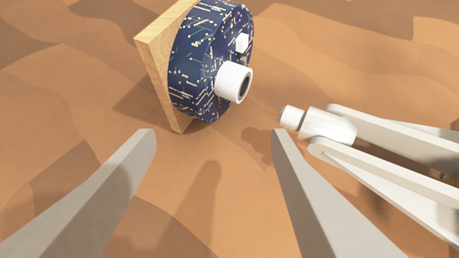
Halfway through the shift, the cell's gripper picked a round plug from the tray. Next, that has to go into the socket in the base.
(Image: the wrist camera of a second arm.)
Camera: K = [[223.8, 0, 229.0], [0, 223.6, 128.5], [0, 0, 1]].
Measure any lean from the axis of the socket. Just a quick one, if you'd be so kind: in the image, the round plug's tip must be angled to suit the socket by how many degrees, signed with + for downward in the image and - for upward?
-2°

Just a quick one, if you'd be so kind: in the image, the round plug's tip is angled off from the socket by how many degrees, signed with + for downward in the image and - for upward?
+2°

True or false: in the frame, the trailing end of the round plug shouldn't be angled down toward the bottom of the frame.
False

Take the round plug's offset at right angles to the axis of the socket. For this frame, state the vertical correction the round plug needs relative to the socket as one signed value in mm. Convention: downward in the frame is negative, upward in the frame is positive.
+8 mm
